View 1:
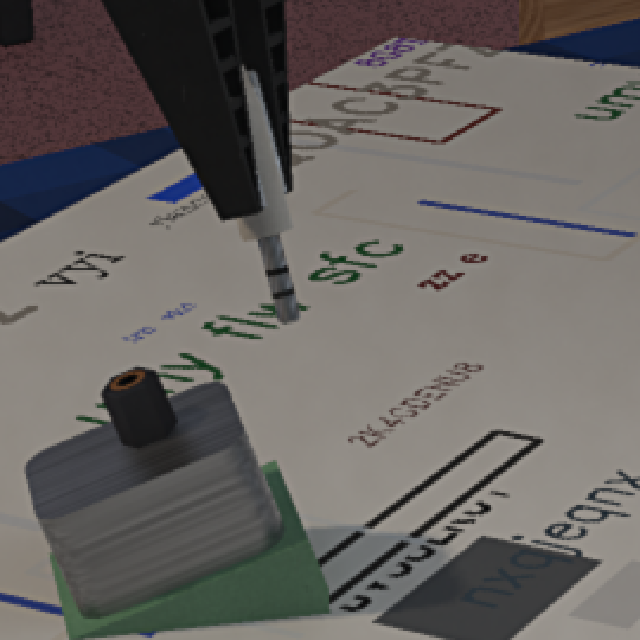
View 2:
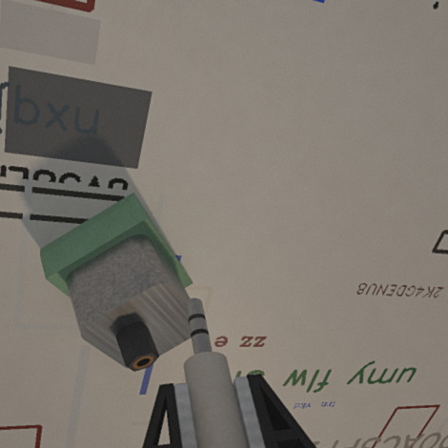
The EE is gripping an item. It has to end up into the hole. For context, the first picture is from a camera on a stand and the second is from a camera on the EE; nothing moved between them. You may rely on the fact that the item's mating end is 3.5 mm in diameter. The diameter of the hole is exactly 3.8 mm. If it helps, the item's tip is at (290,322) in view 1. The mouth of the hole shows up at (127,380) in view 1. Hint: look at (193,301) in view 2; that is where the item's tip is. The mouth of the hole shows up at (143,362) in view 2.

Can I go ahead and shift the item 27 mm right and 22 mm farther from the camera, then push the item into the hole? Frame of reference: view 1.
No. That move goes the wrong way. Tilt the item's back end 7 degrees left and 13 degrees closer to the camera, pivoting on its tip. Move the item 27 mm left and 22 mm farther from the camera. Then slide it straight in.
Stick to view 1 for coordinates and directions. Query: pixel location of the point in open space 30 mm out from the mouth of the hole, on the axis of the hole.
(56,216)
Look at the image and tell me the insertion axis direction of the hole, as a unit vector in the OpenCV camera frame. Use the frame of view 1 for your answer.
[0.35, 0.83, 0.43]
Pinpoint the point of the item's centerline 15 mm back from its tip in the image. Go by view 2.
(206,368)
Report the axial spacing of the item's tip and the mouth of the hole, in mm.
8
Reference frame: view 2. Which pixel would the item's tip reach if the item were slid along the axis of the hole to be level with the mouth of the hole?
(179,274)
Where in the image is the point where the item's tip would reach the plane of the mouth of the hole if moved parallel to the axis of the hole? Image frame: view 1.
(308,364)
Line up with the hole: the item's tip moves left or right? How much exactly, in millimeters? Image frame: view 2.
16 mm left
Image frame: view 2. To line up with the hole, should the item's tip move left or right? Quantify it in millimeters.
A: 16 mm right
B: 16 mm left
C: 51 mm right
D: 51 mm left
B
